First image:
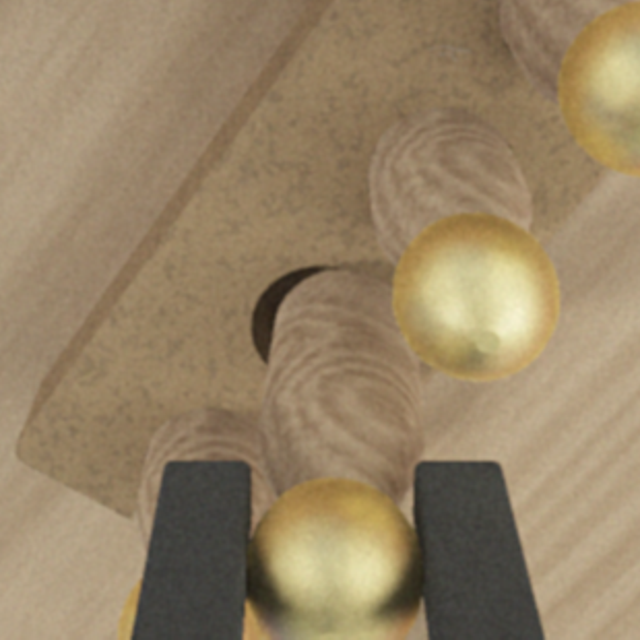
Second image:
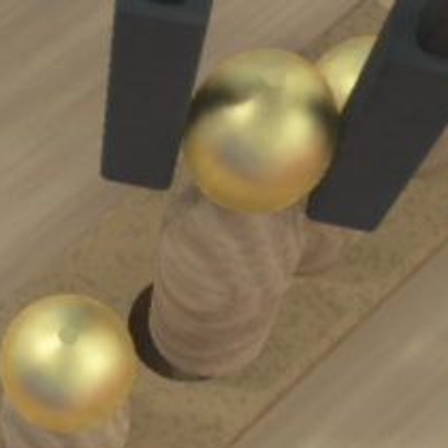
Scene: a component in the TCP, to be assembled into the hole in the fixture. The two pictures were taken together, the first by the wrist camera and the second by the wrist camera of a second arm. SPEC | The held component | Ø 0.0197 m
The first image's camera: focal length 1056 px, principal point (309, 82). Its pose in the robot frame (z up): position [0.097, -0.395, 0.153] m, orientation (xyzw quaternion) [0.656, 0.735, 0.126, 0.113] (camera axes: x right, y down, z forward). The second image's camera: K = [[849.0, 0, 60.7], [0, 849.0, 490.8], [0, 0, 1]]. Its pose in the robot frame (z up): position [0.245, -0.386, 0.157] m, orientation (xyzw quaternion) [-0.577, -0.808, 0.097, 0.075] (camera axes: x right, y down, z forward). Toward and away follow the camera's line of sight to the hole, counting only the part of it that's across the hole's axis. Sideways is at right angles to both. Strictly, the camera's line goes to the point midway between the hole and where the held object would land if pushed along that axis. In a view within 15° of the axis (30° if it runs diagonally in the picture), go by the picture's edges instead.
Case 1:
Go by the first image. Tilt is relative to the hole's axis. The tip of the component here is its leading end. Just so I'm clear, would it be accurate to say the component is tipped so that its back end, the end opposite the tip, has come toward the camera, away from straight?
Yes

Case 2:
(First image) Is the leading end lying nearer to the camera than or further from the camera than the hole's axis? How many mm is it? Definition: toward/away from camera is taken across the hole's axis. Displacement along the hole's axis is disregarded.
0 mm

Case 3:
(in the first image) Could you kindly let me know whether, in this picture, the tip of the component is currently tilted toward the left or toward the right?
The tip is tilted toward the right.

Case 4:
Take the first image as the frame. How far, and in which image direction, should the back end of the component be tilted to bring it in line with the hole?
3.1° to the right

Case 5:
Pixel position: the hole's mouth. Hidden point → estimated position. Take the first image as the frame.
(321, 327)

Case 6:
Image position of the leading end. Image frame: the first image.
(345, 331)

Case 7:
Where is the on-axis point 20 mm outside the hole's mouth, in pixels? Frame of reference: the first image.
(322, 416)

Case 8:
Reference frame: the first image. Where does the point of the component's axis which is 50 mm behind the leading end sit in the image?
(333, 605)

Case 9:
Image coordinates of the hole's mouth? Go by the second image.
(186, 327)

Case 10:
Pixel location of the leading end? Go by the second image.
(208, 323)

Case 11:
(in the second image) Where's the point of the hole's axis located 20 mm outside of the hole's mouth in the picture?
(206, 268)

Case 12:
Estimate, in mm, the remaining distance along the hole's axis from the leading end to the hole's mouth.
2 mm

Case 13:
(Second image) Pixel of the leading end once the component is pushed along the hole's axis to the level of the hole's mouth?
(206, 328)

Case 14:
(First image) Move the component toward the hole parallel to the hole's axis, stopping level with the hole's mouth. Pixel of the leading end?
(344, 324)

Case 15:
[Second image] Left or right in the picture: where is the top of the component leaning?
Left

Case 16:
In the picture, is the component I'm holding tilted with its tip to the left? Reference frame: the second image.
No

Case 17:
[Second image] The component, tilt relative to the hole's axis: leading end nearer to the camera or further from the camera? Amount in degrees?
nearer, 1.9 deg

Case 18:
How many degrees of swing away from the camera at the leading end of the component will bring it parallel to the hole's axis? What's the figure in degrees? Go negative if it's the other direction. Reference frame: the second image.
1.9
